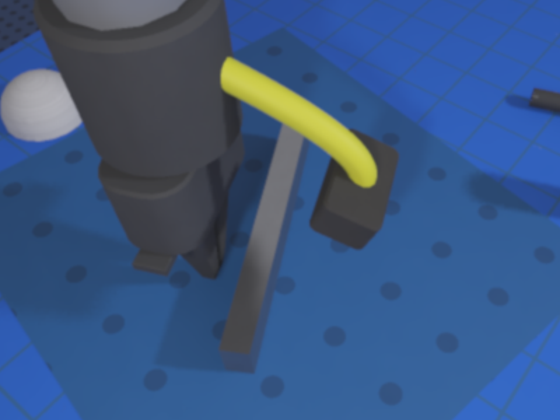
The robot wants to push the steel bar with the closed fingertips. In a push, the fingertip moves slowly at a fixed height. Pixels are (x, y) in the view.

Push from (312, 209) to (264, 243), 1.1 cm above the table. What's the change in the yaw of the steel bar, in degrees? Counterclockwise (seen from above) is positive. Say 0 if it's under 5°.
0
